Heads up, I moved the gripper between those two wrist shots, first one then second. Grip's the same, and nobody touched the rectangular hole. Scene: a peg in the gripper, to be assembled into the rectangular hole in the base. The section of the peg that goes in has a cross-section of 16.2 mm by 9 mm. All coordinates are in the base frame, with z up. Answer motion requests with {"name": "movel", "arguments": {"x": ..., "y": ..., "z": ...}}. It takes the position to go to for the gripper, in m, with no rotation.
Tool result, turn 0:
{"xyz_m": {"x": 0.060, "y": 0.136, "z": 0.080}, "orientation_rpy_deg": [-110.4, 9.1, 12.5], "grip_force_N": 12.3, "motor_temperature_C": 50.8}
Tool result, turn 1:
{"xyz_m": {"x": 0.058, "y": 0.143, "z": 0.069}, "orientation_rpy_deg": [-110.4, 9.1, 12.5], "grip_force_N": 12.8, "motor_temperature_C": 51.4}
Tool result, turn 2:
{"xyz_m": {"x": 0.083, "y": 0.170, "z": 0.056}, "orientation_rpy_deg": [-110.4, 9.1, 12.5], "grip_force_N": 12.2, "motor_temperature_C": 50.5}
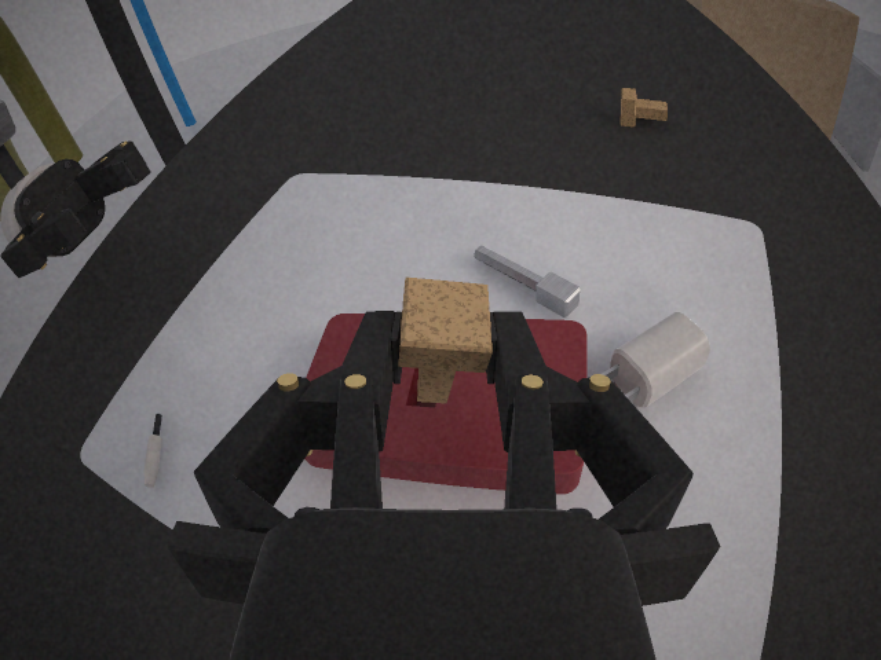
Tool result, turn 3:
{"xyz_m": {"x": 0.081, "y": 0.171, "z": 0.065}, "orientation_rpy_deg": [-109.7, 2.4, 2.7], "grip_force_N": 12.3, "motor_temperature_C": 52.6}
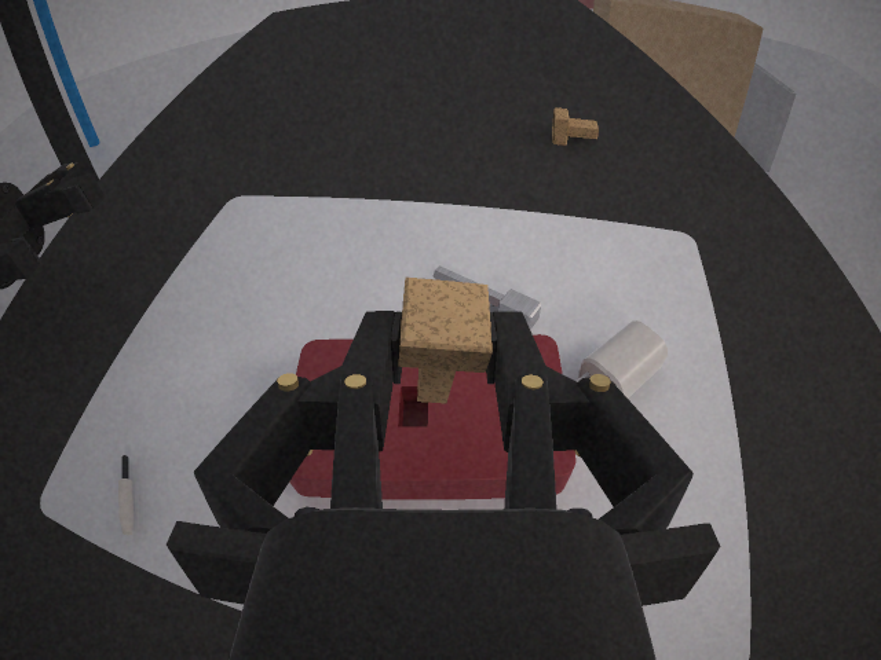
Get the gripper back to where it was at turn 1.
{"name": "movel", "arguments": {"x": 0.058, "y": 0.143, "z": 0.069}}
